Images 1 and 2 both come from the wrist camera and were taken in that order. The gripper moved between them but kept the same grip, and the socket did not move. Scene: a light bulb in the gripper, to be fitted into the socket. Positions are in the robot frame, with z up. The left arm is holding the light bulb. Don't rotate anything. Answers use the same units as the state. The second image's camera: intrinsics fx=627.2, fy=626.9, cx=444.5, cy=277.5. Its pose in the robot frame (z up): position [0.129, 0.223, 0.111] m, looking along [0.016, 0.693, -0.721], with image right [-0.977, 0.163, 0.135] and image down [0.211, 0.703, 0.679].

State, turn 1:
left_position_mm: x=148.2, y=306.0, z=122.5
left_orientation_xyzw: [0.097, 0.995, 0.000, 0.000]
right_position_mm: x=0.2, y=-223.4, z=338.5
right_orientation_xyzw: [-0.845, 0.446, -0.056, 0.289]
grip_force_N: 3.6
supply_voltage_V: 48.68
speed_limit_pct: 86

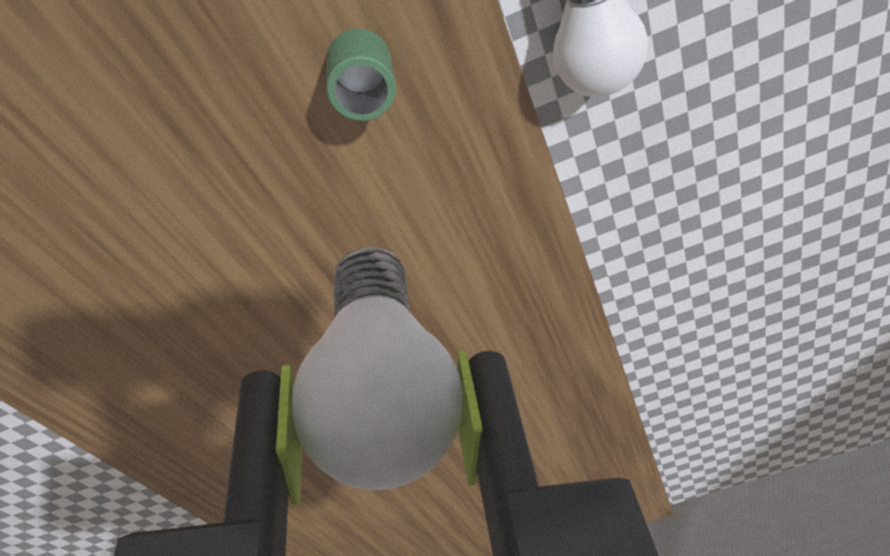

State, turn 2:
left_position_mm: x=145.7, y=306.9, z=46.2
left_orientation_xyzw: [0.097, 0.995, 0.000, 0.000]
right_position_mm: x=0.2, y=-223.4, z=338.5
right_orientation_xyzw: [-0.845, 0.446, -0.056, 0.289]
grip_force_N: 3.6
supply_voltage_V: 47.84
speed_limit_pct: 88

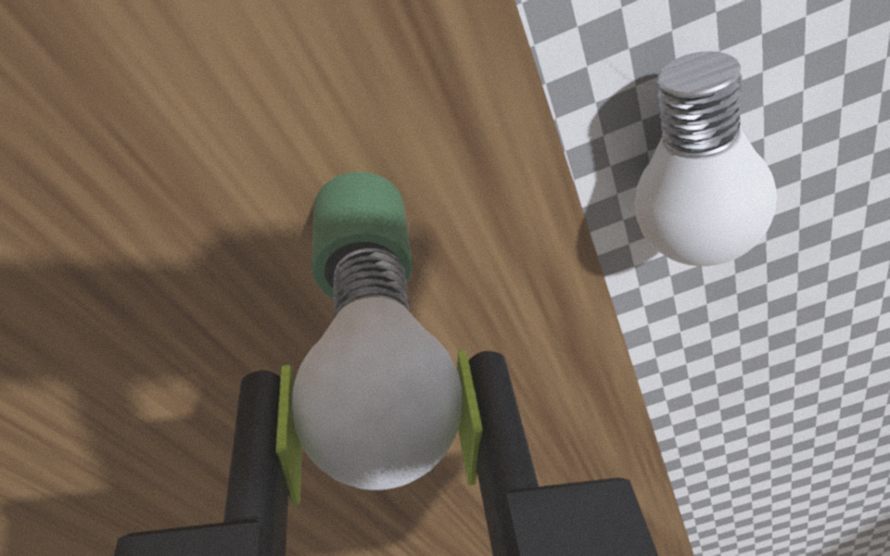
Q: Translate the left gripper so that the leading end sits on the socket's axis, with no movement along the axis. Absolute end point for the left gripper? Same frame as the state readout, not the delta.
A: x=146.8, y=306.3, z=46.2
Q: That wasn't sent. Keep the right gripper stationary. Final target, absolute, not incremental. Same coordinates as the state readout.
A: x=0.2, y=-223.4, z=338.5
